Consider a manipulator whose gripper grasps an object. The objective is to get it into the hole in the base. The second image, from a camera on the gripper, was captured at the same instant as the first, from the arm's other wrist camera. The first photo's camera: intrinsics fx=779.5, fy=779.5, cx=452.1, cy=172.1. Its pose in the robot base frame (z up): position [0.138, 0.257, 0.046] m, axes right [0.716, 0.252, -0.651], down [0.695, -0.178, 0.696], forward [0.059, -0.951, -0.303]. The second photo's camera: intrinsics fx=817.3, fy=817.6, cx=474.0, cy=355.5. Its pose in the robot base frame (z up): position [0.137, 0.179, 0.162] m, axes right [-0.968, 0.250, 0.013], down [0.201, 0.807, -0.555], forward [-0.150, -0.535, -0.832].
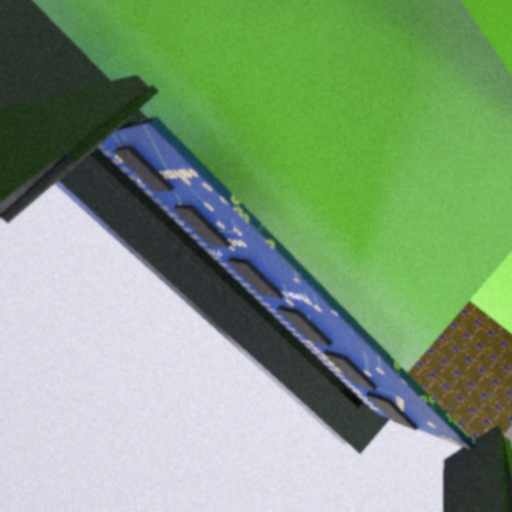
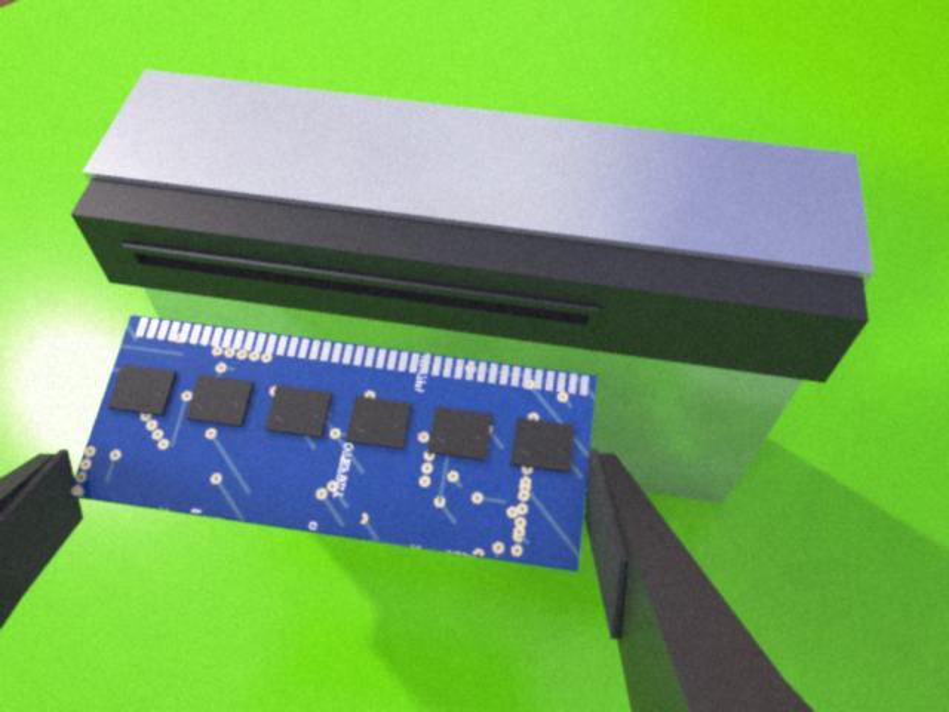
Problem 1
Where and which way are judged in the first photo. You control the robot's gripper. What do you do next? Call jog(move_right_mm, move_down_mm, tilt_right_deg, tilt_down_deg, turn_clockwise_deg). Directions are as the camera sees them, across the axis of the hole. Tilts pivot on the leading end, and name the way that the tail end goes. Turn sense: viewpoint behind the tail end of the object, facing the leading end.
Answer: jog(1.5, 3.0, -8, 8, 0)
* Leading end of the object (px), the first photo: (251, 288)
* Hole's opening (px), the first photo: (241, 287)
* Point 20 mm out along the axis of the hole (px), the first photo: (271, 312)
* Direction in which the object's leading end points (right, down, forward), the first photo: [-0.63, 0.03, 0.78]
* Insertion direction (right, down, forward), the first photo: [-0.52, -0.12, 0.85]
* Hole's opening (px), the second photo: (357, 288)
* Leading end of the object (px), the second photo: (359, 345)
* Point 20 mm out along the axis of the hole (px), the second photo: (329, 378)
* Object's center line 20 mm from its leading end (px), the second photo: (336, 452)
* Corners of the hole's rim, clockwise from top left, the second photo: (135, 253), (586, 314), (584, 325), (141, 264)
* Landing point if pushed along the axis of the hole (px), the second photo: (374, 293)
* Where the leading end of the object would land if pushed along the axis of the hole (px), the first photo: (234, 274)
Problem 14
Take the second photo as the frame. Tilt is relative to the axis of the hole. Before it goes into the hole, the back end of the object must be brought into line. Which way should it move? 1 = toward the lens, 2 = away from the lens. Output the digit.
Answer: 1
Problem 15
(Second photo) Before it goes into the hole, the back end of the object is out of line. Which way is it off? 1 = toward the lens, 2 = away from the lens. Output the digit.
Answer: 2
